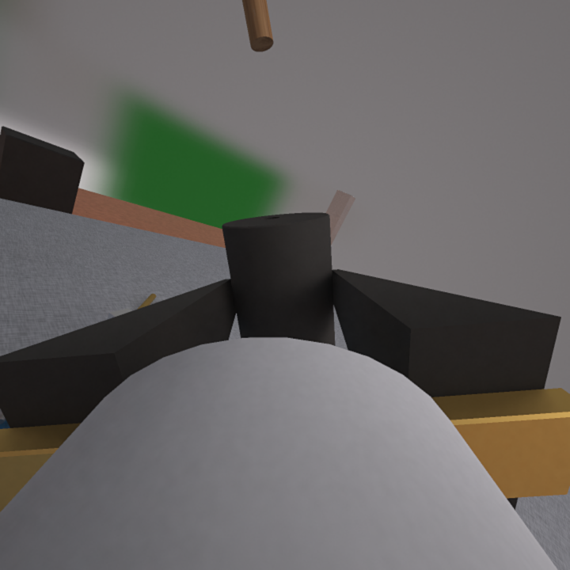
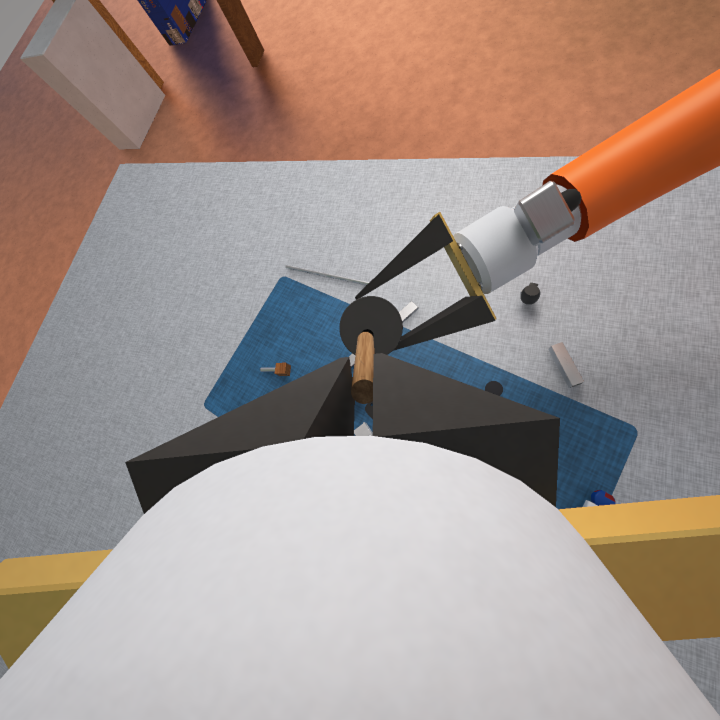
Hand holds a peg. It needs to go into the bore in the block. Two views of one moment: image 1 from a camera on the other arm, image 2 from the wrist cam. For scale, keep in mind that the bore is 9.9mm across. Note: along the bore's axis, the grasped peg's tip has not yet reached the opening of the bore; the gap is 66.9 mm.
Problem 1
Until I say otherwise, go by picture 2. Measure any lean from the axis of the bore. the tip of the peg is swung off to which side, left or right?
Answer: right
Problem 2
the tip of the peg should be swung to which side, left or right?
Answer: left
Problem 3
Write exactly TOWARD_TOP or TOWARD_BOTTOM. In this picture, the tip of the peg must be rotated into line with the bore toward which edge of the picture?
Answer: TOWARD_BOTTOM
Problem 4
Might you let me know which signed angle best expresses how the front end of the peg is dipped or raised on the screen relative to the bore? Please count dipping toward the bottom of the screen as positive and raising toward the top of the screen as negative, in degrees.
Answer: -8°
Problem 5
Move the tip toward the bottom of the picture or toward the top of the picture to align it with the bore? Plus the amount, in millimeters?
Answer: down, 3 mm
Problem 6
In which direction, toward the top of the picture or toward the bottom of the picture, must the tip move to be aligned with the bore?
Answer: down
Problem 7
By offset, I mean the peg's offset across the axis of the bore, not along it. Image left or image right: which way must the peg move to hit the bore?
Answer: Image right
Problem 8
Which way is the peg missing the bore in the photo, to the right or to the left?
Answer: It's missing it to the left.
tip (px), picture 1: [262, 44]
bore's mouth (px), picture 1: [269, 218]
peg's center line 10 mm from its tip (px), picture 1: [256, 14]
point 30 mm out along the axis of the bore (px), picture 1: [261, 148]
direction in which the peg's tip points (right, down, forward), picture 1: [0.19, 0.96, 0.22]
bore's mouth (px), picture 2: [367, 335]
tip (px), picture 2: [365, 339]
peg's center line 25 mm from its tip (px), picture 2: [365, 351]
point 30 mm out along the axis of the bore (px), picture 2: [369, 339]
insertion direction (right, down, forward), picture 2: [-0.03, -0.16, 0.99]
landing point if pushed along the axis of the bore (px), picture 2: [362, 331]
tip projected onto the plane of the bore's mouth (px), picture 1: [279, 217]
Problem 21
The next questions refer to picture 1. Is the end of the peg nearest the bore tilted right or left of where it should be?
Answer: right
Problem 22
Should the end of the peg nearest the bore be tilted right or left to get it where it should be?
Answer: left
